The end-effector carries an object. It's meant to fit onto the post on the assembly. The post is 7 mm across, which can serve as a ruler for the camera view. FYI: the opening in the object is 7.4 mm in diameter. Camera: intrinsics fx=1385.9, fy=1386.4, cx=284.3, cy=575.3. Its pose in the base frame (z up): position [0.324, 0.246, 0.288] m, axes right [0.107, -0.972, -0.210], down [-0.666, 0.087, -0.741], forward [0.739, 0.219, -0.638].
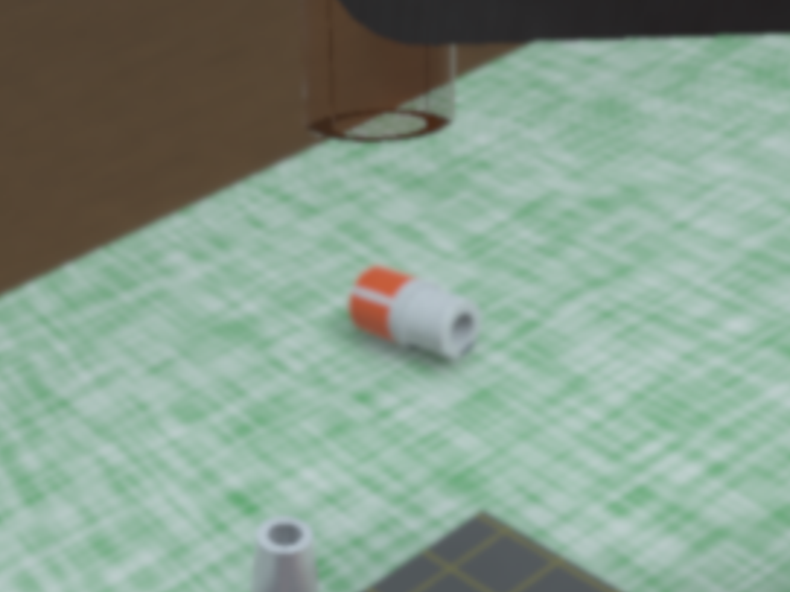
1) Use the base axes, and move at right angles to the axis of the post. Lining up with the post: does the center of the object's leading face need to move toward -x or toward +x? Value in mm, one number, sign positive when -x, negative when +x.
3.2
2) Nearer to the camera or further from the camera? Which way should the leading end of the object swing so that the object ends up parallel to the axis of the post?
further
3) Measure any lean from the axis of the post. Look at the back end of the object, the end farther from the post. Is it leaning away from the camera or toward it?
Away
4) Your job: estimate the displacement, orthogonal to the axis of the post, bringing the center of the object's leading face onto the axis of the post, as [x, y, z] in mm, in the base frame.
[-3.2, 6.9, 1.5]
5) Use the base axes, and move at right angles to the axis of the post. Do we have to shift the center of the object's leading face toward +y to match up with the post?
yes
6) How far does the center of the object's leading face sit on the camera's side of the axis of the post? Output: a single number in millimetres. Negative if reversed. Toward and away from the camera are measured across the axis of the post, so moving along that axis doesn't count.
-2.6
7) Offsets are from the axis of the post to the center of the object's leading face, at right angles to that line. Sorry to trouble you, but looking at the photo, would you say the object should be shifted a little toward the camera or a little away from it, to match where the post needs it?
toward
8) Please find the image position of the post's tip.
(284, 534)
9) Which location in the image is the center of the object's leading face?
(379, 125)
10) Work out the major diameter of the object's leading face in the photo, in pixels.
148 px
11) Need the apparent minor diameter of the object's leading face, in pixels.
35 px
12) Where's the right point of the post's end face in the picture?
(312, 535)
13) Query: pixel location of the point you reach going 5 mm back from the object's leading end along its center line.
(378, 57)
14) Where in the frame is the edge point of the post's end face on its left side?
(256, 533)
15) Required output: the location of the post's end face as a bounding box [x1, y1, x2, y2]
[256, 516, 312, 552]
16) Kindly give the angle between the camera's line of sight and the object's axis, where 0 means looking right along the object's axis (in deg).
77°
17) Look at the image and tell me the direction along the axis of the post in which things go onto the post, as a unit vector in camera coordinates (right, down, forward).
[0.00, 0.74, 0.67]
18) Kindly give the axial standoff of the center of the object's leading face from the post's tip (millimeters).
39.9 mm
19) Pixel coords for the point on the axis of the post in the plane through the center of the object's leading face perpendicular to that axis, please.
(284, 138)
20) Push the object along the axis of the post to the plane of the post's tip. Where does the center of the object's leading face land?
(360, 518)
